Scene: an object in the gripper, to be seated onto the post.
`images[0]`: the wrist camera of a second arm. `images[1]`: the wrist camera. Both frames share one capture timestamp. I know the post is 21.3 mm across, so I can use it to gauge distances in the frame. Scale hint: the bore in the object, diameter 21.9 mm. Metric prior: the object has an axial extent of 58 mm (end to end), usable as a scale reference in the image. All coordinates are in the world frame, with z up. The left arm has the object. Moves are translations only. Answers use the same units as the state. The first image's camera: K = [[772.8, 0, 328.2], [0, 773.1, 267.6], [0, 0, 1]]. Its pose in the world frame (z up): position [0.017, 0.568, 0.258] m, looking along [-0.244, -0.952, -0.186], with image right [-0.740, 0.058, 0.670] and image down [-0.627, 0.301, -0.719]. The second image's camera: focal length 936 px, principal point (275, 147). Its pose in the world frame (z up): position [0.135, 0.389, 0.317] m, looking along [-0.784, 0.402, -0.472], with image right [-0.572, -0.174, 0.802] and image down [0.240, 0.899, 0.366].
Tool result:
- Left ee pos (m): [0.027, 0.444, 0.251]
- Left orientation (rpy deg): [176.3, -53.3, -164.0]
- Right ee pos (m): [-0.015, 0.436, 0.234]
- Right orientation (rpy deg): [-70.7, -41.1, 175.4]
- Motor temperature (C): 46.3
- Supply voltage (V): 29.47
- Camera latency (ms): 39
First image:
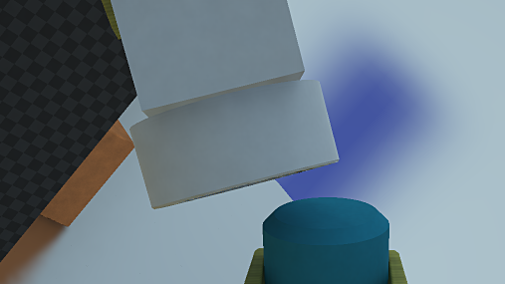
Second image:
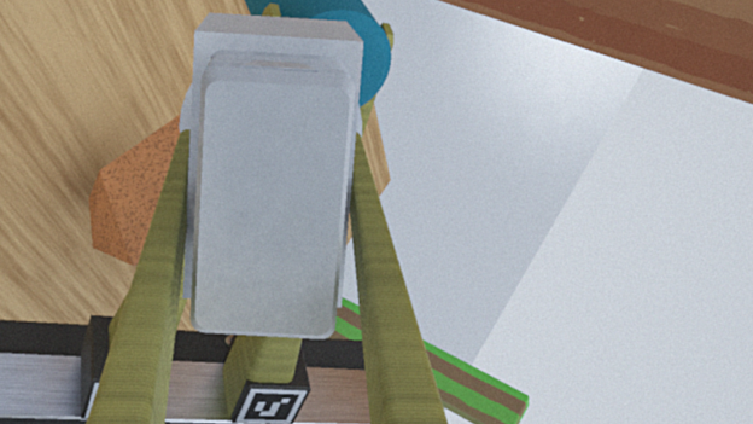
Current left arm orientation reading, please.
[176.3, -53.3, -164.0]
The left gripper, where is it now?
[0.027, 0.444, 0.251]
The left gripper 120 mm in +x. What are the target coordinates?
[0.147, 0.444, 0.251]
